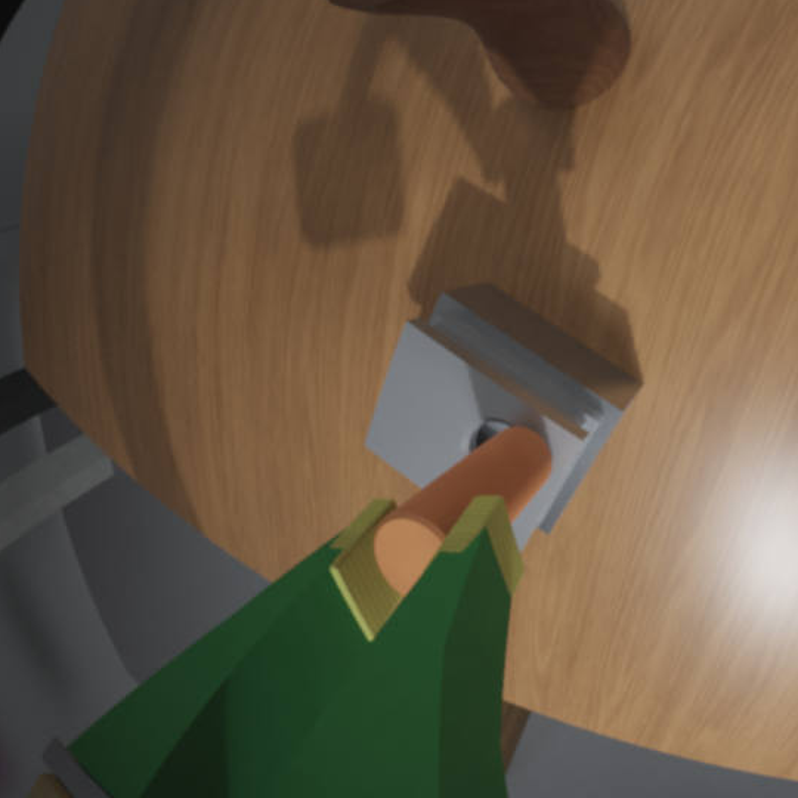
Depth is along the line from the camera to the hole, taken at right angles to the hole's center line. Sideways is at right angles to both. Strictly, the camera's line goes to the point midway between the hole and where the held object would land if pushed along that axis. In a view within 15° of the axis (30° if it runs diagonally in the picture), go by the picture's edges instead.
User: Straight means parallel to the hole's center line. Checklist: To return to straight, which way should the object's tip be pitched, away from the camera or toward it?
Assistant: The tip should be pitched 5.7° toward the camera.
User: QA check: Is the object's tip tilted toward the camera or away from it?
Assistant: The tip is tilted 5.7° away from the camera.
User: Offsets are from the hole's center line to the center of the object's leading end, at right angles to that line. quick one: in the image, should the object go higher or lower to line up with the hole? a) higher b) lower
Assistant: a
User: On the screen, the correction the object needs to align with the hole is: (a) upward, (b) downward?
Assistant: (a) upward
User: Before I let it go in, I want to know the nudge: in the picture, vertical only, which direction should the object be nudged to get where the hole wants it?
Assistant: Up
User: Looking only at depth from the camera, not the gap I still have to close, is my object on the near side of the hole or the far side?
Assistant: It's on the near side.
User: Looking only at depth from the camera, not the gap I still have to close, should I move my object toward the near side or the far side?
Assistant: Toward the far side.
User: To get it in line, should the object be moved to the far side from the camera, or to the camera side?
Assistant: To the far side from the camera, 7.4 mm.
